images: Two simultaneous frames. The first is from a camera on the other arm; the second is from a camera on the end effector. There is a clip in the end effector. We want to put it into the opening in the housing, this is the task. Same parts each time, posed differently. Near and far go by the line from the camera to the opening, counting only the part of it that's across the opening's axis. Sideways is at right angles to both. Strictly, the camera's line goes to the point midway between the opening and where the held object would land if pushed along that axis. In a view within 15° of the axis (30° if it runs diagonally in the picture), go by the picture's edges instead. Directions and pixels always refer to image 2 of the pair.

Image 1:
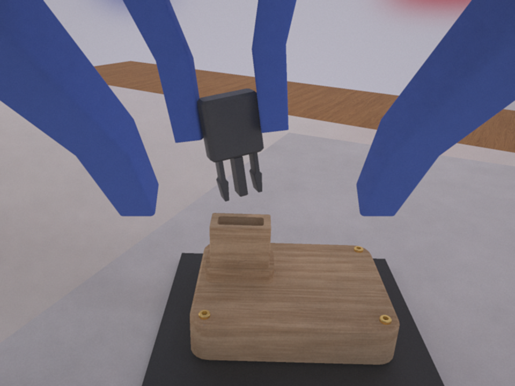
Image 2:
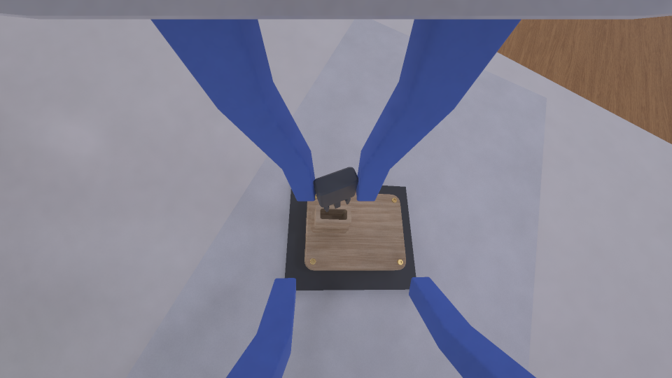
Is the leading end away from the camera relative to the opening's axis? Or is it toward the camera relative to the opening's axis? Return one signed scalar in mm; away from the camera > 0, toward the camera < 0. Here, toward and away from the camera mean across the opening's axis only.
3.8
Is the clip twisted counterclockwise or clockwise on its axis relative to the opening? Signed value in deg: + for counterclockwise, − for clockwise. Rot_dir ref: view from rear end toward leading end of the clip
21
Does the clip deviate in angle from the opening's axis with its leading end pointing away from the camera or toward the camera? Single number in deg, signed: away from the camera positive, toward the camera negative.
5
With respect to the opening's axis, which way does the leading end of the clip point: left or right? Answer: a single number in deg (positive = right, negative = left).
7
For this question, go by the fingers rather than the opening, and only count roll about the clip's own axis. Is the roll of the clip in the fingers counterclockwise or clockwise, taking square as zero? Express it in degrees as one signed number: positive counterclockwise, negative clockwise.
21
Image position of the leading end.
(335, 203)
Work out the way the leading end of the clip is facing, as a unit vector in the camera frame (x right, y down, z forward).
[0.00, 0.34, 0.94]
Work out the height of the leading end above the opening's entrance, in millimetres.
9.8 mm

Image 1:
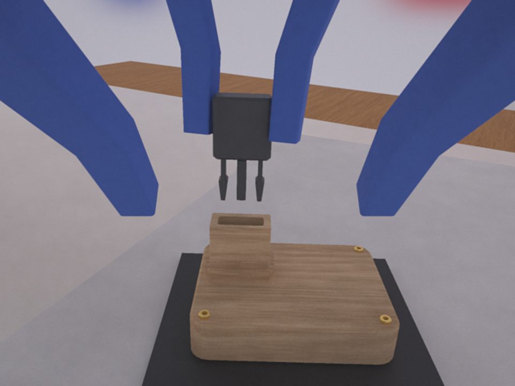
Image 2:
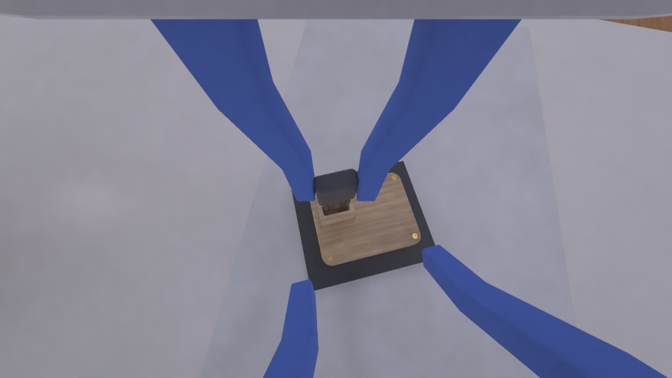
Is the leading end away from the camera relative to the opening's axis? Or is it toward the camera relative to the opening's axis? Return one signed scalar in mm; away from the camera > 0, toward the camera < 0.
0.2
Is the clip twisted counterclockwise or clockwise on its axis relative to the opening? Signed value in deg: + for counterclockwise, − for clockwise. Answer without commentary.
0
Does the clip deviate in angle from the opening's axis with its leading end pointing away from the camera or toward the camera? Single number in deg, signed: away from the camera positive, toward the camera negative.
0
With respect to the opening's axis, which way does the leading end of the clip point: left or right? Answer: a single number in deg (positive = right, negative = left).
0
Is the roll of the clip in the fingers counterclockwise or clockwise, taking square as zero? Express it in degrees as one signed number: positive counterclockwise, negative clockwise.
14
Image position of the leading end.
(335, 203)
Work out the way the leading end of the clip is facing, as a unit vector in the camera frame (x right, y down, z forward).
[0.00, 0.34, 0.94]
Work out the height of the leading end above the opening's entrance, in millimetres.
10.0 mm

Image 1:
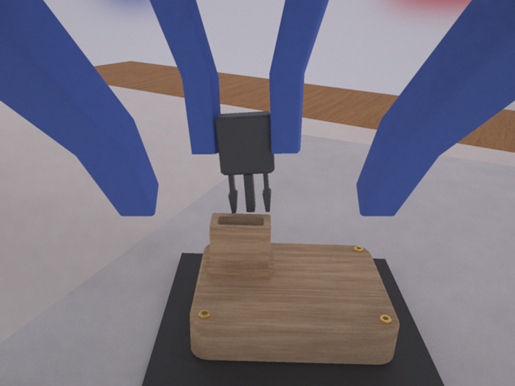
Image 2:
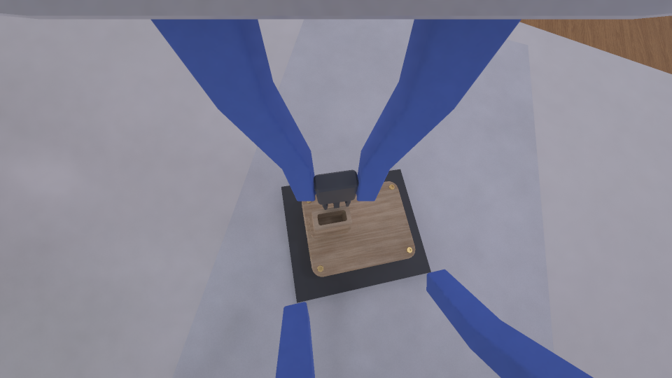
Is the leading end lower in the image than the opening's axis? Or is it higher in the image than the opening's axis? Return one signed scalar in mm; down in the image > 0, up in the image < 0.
-8.7
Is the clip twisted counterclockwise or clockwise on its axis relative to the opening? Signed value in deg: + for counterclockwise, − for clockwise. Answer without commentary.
-3
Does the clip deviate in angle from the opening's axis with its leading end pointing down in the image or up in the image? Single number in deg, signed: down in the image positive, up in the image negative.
2
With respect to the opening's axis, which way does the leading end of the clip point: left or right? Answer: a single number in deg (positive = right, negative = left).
6
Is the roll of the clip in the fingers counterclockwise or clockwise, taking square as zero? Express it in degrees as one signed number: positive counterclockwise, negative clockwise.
9
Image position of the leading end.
(336, 203)
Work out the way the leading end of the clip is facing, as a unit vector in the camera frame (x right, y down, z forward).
[0.00, 0.34, 0.94]
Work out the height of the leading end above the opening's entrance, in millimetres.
1.1 mm
